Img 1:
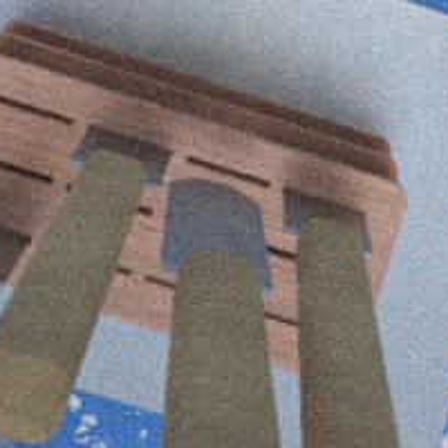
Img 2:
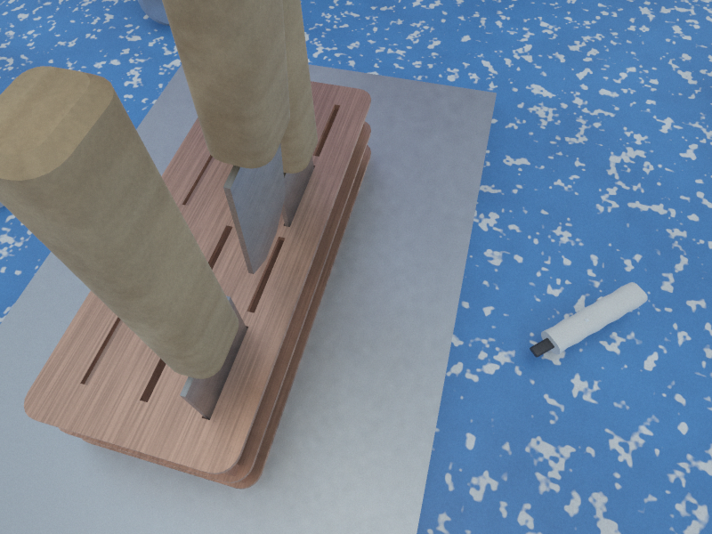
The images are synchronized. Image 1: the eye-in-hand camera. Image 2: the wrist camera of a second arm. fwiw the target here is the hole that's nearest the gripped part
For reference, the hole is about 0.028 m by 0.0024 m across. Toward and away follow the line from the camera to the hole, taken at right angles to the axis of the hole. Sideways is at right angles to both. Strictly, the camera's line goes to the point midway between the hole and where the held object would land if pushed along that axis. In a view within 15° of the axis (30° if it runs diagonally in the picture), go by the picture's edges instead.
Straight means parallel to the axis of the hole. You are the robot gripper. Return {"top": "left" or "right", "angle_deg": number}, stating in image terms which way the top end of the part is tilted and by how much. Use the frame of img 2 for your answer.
{"top": "right", "angle_deg": 3}
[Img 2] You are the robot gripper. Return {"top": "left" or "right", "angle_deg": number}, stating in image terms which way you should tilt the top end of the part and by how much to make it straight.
{"top": "left", "angle_deg": 3}
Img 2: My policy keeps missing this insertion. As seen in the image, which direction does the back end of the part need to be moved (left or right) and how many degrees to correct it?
Left, 3 degrees
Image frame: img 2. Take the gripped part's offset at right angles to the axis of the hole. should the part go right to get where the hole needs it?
no
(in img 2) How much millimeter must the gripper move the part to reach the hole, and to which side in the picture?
4 mm to the left
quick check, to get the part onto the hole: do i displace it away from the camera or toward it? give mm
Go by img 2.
toward the camera, 2 mm
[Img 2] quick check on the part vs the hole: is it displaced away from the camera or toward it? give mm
away from the camera, 2 mm
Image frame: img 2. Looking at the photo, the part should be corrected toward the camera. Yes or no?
Yes
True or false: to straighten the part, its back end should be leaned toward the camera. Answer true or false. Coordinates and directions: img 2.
false
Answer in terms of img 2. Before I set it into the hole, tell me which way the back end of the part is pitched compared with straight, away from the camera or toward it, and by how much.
Toward the camera by 7°
